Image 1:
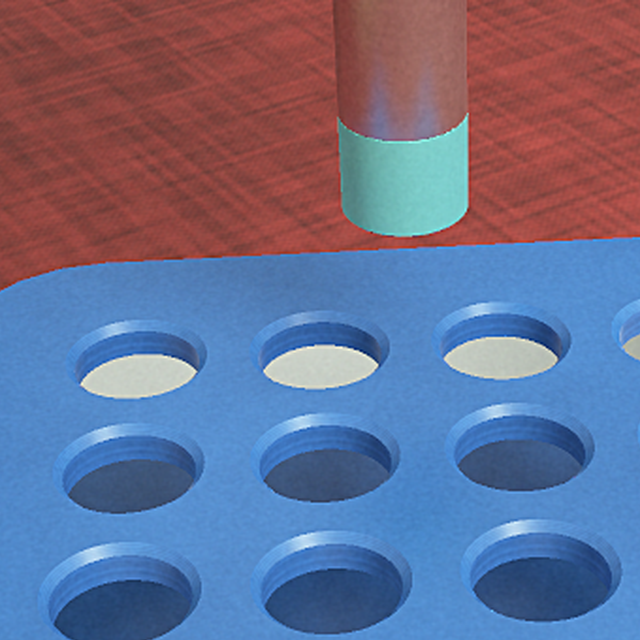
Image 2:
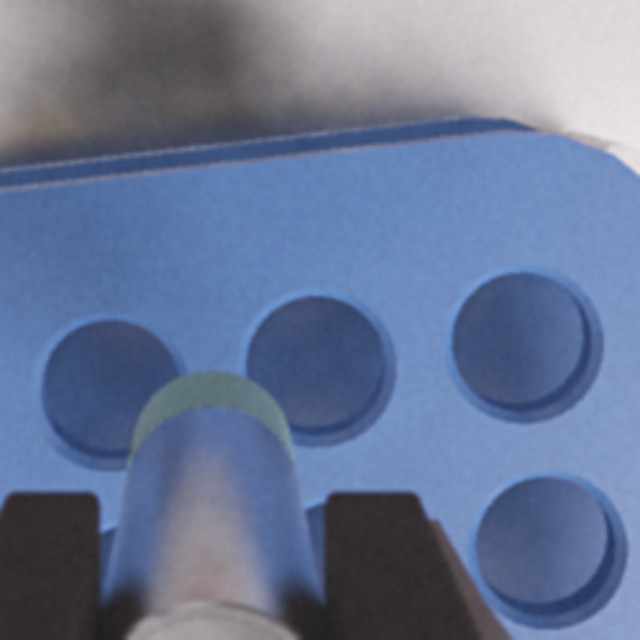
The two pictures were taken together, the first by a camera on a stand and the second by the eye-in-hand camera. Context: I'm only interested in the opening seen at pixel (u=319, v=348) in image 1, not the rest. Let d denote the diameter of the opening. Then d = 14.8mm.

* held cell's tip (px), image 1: [405, 206]
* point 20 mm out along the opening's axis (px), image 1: [310, 200]
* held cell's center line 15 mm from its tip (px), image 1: [401, 85]
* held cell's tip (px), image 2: [212, 447]
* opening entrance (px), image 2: [109, 392]
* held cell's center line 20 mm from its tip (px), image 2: [212, 529]
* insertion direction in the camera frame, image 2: [0.00, 0.00, 1.00]
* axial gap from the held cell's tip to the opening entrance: 19 mm
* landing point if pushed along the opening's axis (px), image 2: [212, 390]
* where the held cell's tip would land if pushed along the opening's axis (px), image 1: [408, 349]
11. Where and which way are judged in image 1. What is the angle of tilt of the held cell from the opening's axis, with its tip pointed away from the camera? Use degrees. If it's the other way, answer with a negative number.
0
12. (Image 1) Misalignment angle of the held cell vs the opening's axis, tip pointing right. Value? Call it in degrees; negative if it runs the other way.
0
